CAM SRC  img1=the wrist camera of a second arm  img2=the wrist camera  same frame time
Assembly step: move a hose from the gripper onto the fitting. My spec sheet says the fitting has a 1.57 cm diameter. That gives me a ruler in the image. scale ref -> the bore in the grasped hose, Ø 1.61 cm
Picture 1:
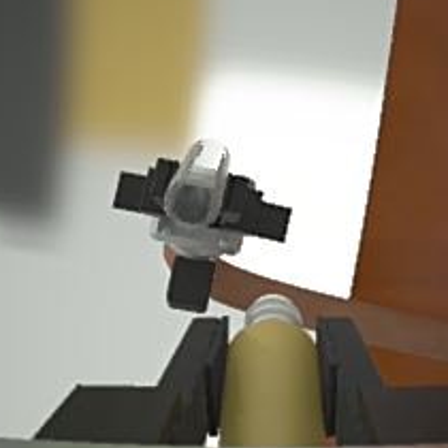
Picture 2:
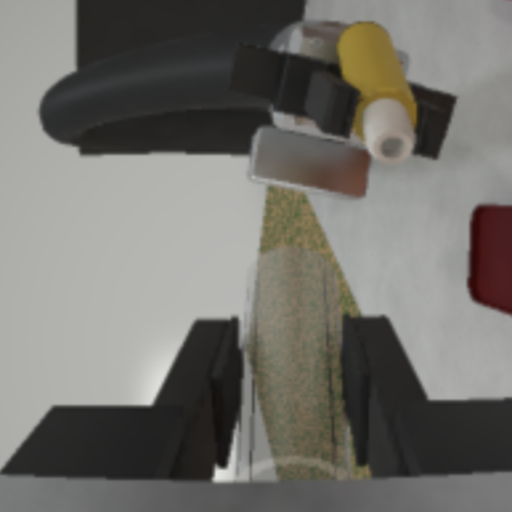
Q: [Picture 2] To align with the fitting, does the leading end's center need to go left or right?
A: right
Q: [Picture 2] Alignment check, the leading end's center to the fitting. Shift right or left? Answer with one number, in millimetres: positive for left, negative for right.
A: -32
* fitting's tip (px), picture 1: [273, 312]
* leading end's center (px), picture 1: [191, 204]
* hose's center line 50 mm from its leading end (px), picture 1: [207, 162]
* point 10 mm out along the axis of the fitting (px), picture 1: [273, 293]
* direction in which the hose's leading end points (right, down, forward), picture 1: [0.00, 0.63, -0.78]
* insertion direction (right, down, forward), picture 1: [0.00, 0.63, -0.78]
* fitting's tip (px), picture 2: [392, 147]
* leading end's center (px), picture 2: [291, 280]
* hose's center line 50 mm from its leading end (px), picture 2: [292, 468]
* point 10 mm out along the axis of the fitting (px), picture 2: [397, 165]
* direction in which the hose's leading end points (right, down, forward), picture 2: [0.00, -0.75, 0.66]
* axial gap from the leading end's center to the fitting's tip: 59 mm
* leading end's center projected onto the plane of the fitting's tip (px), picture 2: [289, 147]
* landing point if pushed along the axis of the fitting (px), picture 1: [161, 290]
